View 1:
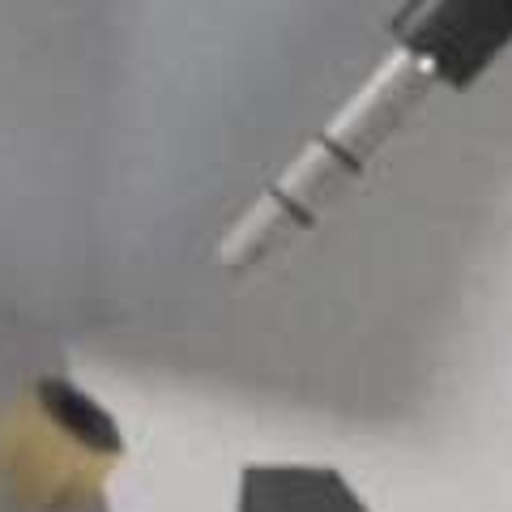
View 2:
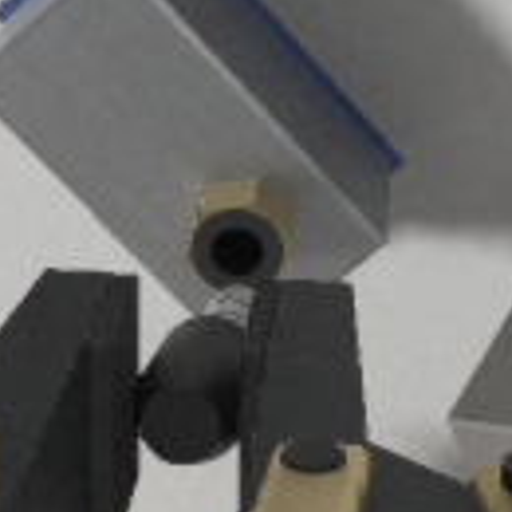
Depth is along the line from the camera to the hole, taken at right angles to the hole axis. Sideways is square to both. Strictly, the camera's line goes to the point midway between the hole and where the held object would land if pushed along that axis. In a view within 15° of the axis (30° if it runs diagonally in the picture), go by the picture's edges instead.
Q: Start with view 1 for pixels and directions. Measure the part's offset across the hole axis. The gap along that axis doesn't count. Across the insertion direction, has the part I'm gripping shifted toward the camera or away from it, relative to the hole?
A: It has shifted away from the camera.
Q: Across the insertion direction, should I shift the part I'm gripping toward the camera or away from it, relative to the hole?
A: I should shift it toward the camera.
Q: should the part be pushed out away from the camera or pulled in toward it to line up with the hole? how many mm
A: pulled in toward the camera, 2.6 mm
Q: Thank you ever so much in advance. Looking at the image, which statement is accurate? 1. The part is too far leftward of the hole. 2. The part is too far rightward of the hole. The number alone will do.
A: 2
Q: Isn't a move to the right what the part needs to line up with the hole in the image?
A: No
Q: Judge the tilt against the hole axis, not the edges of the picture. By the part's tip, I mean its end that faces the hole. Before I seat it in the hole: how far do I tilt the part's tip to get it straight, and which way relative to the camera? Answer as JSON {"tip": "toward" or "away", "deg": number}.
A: {"tip": "away", "deg": 14}
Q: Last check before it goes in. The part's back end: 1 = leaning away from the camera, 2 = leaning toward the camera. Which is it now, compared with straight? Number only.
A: 1
